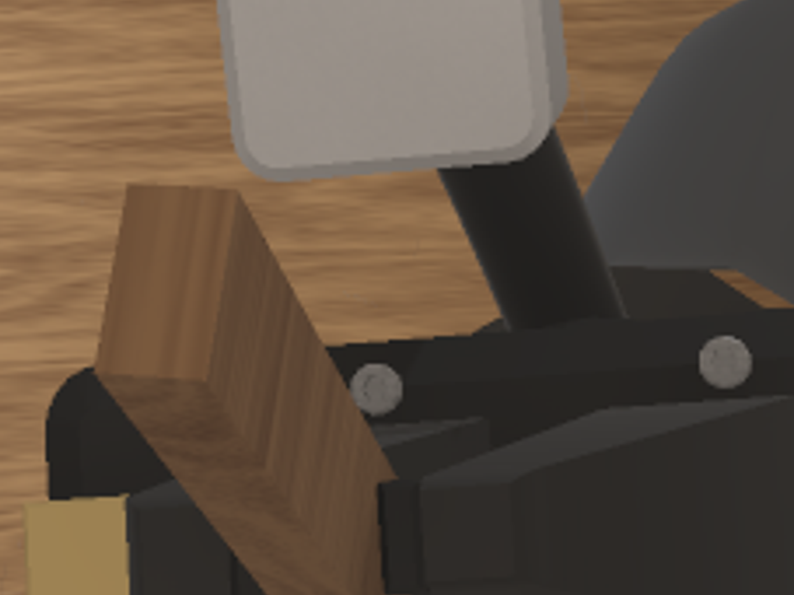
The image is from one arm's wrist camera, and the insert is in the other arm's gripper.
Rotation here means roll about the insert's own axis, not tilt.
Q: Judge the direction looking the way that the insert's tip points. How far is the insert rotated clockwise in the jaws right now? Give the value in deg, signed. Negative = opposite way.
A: -9
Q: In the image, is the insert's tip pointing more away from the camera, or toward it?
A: toward
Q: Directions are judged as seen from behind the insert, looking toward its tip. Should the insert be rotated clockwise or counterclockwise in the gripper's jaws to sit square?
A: clockwise
